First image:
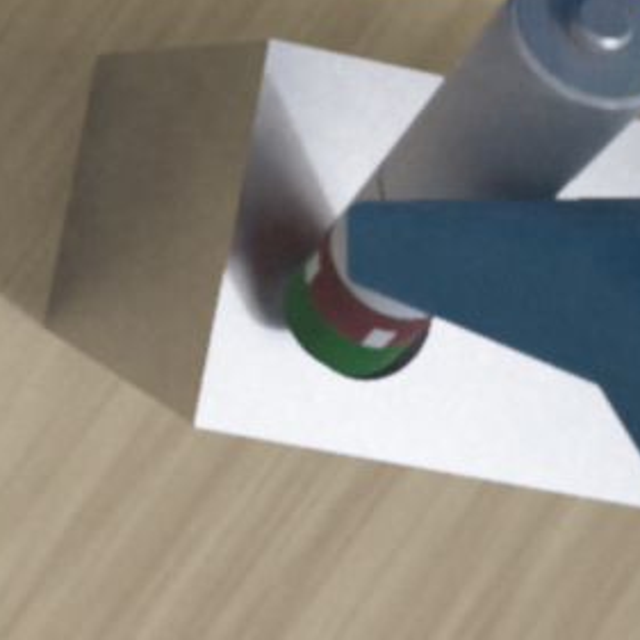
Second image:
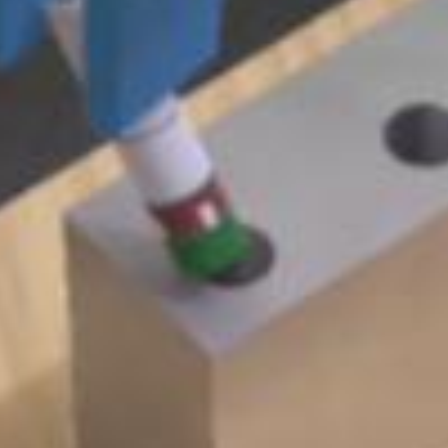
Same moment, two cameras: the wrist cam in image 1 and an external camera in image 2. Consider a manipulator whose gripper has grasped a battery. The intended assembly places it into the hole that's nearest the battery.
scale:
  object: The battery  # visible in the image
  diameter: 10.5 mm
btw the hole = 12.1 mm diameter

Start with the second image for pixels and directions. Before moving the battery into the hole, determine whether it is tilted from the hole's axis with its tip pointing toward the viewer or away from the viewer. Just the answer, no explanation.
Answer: toward

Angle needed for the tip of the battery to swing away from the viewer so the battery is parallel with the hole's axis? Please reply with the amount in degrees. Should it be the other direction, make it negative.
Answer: 21

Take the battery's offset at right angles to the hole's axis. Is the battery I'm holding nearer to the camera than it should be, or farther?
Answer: It's nearer than it should be.

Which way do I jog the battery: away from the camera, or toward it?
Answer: away

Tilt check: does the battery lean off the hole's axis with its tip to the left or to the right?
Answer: right

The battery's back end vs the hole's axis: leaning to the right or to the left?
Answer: left

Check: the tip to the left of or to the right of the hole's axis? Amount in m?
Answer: 0.0026 m left

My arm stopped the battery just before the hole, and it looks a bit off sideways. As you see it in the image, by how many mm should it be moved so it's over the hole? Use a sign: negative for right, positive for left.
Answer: -2.6 mm
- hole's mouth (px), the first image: (368, 311)
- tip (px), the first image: (342, 316)
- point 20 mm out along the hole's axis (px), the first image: (483, 347)
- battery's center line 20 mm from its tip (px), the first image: (437, 208)
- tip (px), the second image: (212, 253)
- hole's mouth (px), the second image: (231, 255)
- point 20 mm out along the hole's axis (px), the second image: (229, 158)
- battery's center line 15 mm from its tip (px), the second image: (166, 164)
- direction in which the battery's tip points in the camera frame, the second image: [0.37, 0.74, 0.56]
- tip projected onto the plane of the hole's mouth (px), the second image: (212, 271)
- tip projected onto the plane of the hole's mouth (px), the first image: (325, 310)

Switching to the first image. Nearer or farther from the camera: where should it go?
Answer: farther

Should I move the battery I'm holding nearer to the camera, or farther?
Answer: I should move it farther.
